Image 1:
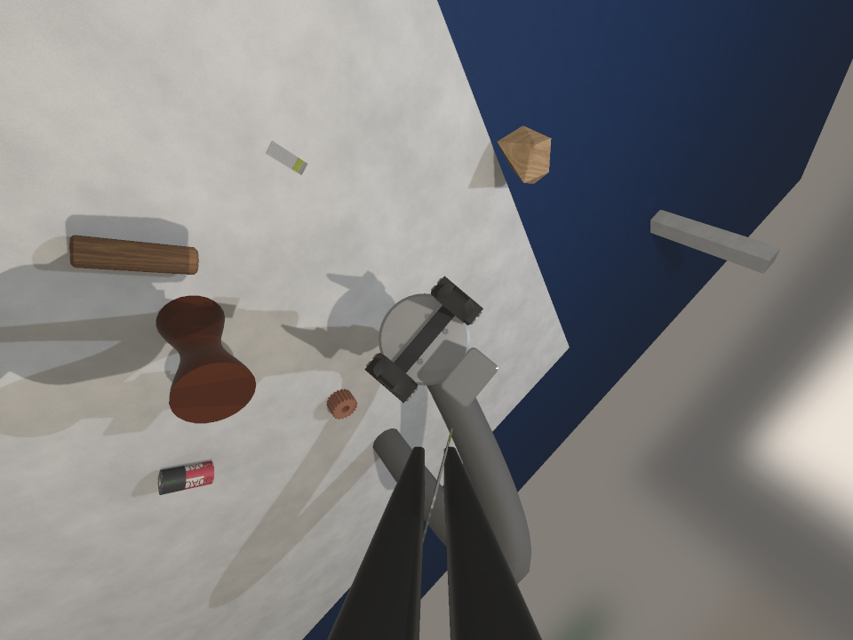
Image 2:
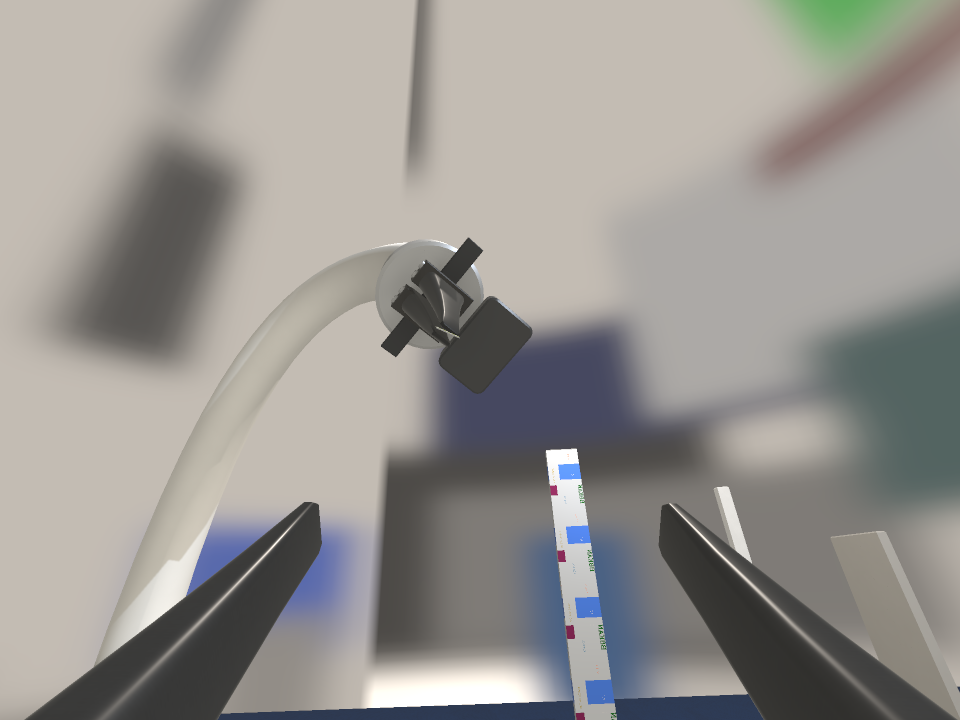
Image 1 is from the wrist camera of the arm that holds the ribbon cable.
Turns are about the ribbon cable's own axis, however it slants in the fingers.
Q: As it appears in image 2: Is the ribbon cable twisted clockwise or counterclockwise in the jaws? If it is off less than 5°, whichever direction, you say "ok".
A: counterclockwise

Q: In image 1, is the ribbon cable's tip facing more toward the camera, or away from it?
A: away

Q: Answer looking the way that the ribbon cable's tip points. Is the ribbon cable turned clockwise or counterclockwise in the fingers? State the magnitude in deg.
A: 15° clockwise
